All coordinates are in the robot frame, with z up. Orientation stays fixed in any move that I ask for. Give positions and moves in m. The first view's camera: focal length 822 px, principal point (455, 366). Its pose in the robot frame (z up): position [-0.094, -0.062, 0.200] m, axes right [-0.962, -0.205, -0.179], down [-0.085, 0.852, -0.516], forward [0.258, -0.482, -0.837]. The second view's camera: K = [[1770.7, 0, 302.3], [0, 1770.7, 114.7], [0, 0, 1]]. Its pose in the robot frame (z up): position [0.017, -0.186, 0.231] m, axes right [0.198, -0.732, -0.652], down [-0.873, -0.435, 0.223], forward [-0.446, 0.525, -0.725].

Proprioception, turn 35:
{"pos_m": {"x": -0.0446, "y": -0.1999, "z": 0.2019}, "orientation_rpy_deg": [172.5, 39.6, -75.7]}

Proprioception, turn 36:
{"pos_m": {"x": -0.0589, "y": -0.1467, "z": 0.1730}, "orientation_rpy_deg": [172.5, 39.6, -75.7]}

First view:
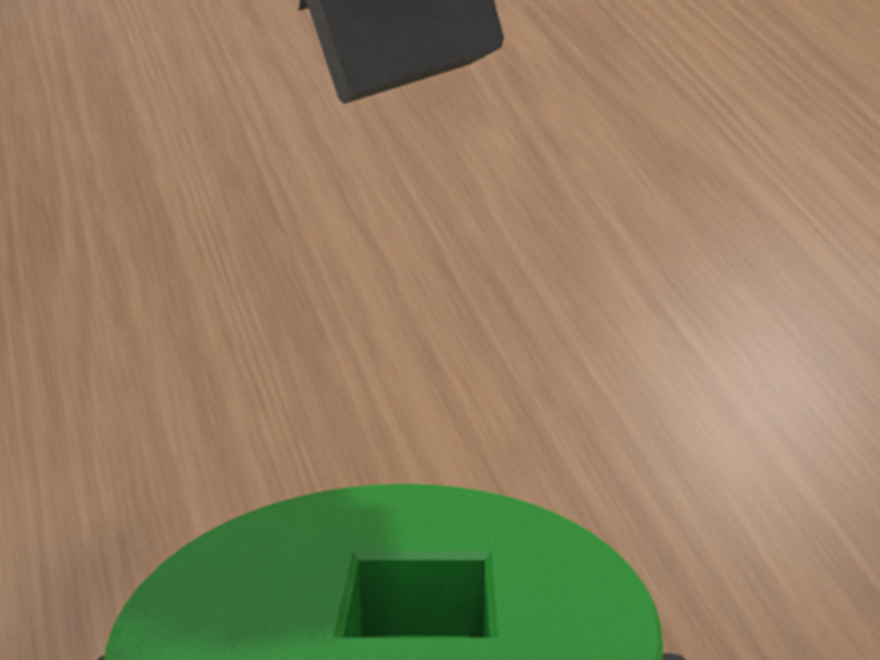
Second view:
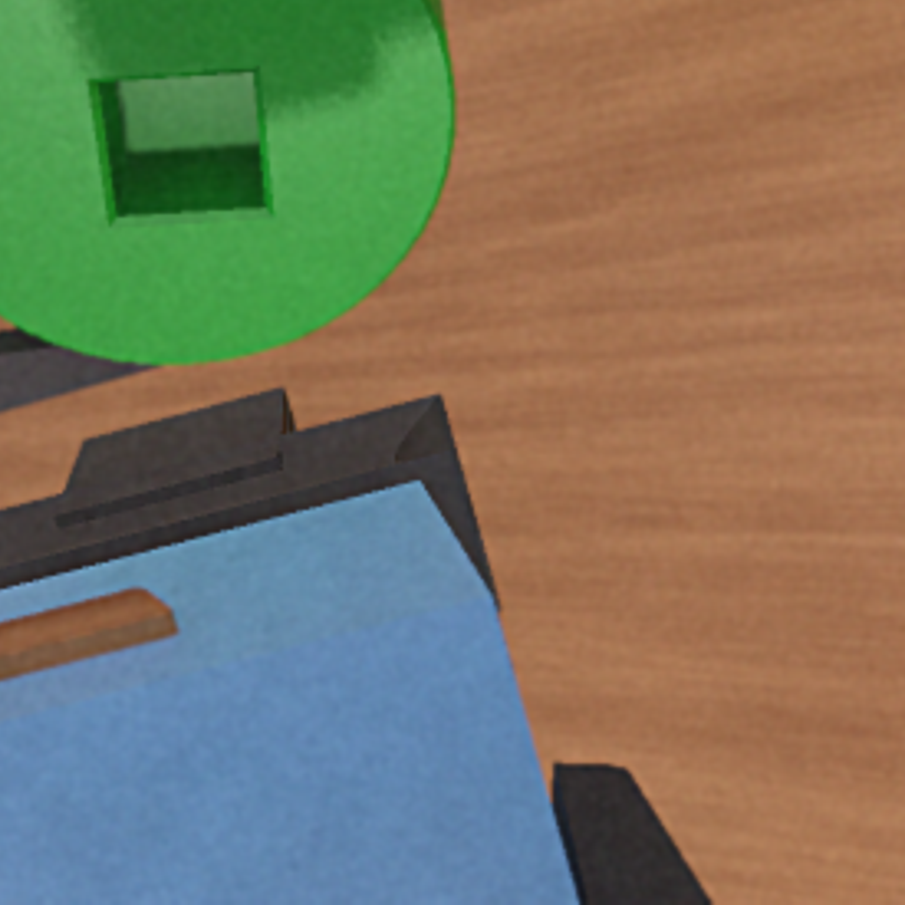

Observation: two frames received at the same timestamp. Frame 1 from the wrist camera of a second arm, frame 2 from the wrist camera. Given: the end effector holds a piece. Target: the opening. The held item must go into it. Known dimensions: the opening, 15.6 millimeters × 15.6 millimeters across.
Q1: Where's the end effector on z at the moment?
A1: 0.1730

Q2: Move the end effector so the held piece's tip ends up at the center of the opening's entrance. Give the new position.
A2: {"x": -0.0603, "y": -0.1057, "z": 0.1352}
